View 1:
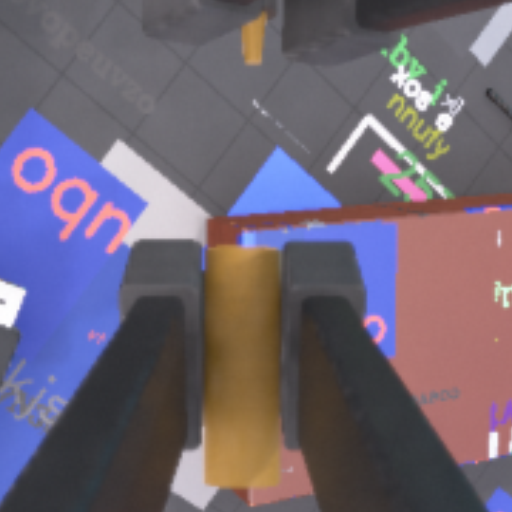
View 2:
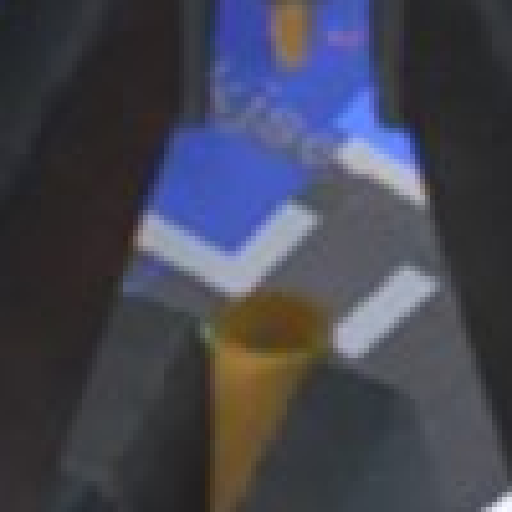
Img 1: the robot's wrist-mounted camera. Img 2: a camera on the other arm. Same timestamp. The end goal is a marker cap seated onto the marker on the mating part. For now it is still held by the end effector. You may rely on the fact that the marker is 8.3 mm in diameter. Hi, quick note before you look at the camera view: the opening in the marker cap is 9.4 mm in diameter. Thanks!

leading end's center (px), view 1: (242, 249)
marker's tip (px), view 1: (252, 62)
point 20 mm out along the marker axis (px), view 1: (252, 193)
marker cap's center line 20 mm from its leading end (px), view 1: (242, 379)
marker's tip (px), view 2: (292, 61)
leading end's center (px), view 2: (274, 321)
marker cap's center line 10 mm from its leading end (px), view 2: (272, 405)
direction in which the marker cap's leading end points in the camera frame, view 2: [0.03, -0.91, -0.41]
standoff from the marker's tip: 28.6 mm
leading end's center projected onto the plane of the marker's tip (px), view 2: (278, 56)
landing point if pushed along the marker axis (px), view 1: (243, 62)
